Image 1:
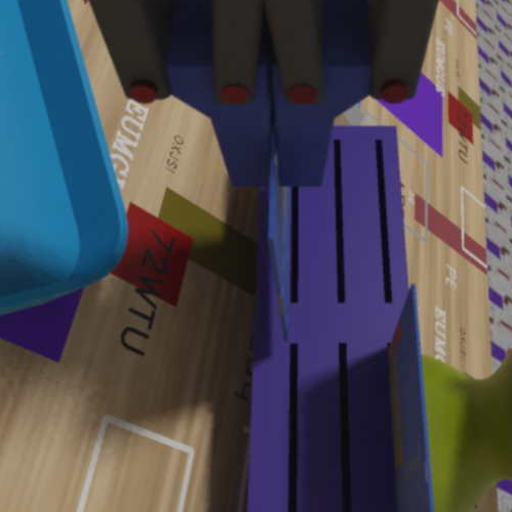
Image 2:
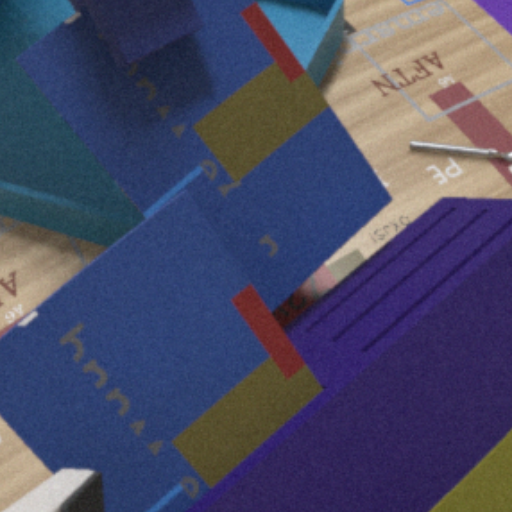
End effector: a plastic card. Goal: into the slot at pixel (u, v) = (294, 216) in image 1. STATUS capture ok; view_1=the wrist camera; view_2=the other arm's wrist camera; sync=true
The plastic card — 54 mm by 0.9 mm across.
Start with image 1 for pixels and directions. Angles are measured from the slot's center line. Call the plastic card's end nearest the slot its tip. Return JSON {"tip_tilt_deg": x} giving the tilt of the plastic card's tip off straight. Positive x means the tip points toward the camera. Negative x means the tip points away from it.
{"tip_tilt_deg": -4}
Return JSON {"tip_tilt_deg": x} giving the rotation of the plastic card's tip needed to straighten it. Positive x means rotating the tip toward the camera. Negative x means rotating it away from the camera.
{"tip_tilt_deg": 4}
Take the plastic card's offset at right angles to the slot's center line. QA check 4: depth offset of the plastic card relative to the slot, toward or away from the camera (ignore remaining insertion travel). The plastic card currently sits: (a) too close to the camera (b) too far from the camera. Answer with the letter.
a
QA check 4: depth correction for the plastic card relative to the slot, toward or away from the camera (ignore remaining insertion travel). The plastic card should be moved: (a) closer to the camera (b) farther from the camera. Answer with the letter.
b
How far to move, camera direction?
14.0 mm away from the camera.
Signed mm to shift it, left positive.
-2.6 mm
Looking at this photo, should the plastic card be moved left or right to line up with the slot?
It should be moved right.
